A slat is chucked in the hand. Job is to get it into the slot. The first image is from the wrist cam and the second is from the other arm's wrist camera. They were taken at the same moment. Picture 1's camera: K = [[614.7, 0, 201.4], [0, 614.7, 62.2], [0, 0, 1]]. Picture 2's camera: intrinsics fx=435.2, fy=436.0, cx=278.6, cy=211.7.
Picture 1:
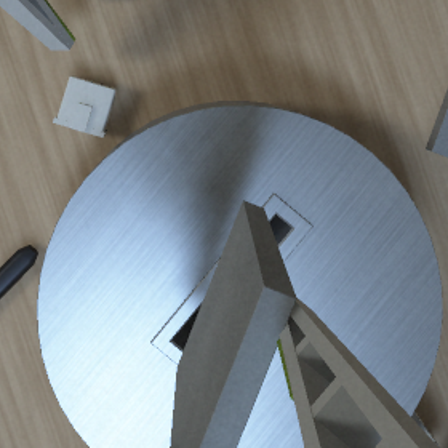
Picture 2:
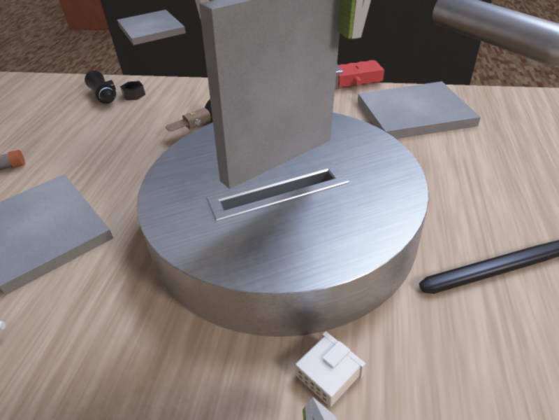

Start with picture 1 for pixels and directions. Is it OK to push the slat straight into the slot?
No. Tilt the slat's rear end 2 deg right, pivoting on its leading end. Turn it 19 deg clockwise, as seen from its rear end. Shift the slat 4.0 mm right and 8.0 mm to the far side. Then slide it straight in.
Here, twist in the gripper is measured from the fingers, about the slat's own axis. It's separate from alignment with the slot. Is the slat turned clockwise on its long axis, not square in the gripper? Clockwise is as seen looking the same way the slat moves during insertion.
no
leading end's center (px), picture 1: (220, 287)
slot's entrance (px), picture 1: (232, 284)
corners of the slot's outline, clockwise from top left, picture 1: (276, 214), (292, 228), (188, 354), (171, 341)
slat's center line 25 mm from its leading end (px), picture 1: (222, 325)
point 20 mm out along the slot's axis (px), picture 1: (237, 307)
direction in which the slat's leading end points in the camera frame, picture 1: [0.00, -0.03, 1.00]
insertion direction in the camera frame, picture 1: [-0.03, 0.01, 1.00]
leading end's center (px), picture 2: (278, 159)
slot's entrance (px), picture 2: (278, 188)
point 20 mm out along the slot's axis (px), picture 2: (275, 153)
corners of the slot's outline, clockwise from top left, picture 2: (219, 200), (327, 169), (334, 177), (224, 209)
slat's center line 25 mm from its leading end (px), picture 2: (278, 105)
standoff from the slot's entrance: 22.7 mm
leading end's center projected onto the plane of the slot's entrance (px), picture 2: (281, 200)
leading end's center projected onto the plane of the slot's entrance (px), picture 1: (216, 263)
